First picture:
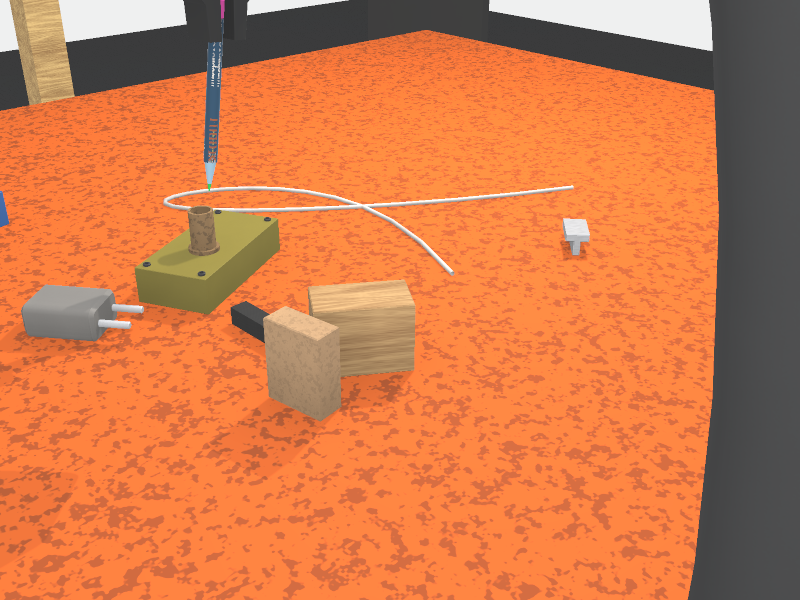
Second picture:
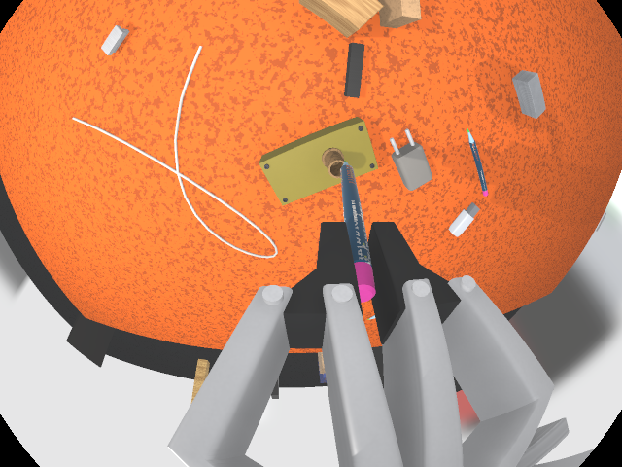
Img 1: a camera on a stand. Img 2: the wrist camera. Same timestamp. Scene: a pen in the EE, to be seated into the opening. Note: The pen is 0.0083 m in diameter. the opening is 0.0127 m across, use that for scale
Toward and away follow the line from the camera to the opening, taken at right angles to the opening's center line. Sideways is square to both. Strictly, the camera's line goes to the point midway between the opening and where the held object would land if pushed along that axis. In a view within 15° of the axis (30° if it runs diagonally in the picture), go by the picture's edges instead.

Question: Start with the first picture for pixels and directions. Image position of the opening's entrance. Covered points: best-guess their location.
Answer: (200, 210)
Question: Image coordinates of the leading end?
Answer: (209, 190)
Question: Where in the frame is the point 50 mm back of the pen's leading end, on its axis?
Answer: (212, 108)
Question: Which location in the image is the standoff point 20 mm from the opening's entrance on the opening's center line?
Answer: (197, 180)
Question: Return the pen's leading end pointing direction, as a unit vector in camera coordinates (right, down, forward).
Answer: [-0.12, 0.92, 0.36]
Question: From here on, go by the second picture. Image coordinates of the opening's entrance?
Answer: (338, 169)
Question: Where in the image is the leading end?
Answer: (345, 161)
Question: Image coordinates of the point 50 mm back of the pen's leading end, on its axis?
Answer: (350, 194)
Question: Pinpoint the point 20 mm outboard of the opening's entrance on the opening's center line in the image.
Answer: (343, 179)
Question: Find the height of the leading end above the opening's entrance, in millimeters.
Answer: 16.8 mm
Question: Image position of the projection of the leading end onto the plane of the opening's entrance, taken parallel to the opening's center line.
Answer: (340, 153)
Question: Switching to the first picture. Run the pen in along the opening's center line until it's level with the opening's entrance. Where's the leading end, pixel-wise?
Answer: (211, 216)
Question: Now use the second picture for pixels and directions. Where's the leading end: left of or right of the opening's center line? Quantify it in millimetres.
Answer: right, 7.6 mm
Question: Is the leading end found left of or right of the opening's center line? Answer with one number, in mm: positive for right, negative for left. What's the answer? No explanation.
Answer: 7.6
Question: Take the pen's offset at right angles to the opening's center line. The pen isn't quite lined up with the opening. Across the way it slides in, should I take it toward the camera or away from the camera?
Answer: away
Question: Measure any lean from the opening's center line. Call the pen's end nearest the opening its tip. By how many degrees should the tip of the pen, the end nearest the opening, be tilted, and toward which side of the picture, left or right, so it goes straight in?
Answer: 8° to the left
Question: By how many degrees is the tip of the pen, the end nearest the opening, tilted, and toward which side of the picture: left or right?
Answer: 8° to the right
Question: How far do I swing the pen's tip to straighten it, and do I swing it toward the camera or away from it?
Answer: 5°, toward the camera
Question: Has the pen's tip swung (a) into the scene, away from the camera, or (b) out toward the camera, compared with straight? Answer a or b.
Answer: a
